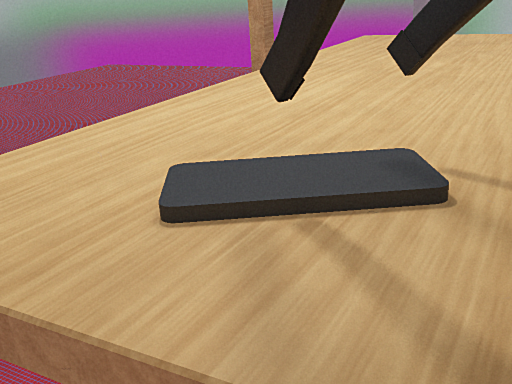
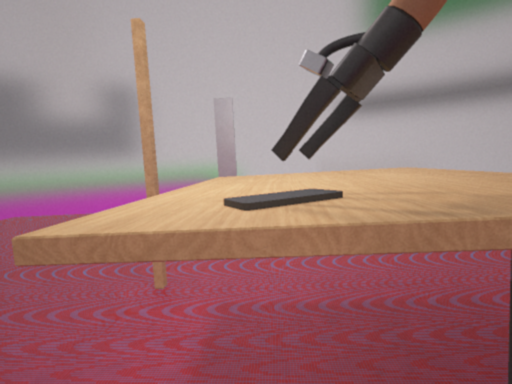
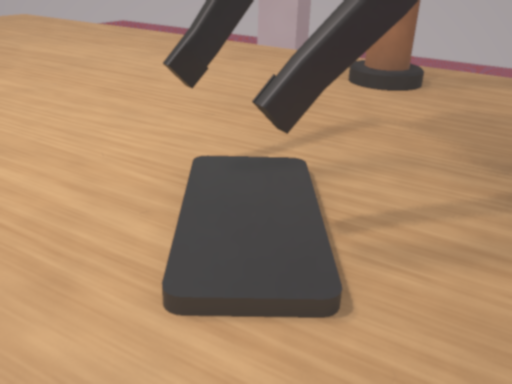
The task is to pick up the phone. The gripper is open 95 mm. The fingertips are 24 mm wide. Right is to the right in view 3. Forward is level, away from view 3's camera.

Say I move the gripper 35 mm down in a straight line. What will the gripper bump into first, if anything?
Nothing
